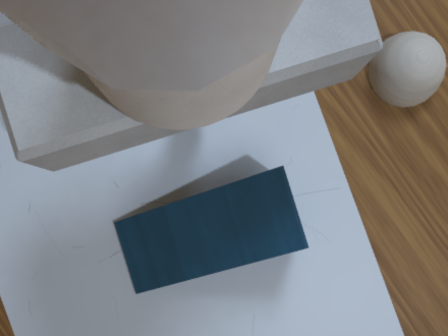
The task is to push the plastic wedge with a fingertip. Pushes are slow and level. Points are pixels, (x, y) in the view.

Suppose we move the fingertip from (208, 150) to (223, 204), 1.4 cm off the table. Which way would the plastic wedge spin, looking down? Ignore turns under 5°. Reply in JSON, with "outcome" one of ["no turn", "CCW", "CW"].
{"outcome": "no turn"}
